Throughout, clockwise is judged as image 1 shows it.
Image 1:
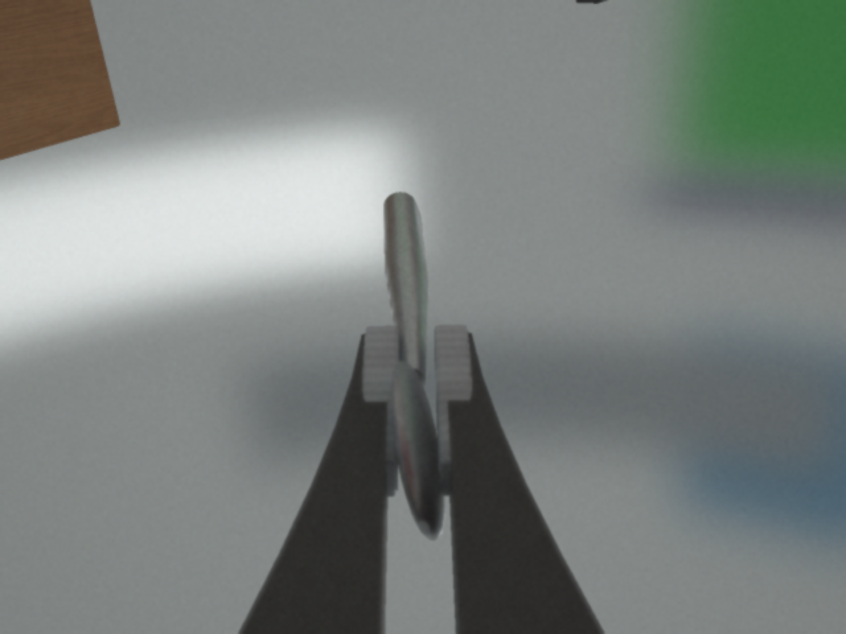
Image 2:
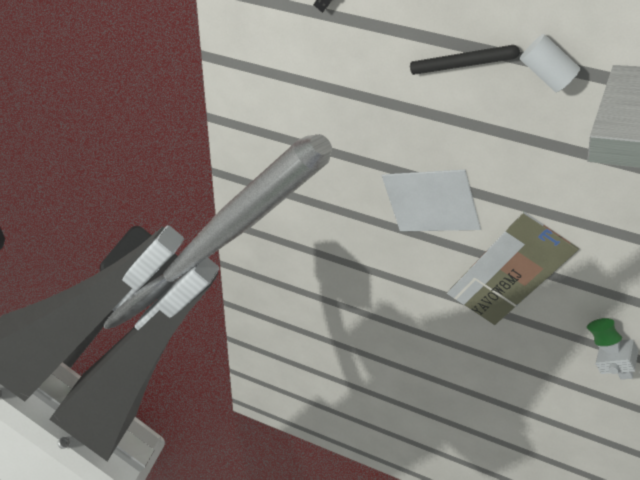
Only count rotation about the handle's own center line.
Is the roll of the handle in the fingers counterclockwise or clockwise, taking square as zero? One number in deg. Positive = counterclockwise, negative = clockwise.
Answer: 18

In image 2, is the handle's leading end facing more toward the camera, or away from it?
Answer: Toward

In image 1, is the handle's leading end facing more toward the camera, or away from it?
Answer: Away

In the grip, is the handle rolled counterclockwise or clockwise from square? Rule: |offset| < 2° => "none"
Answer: Counterclockwise
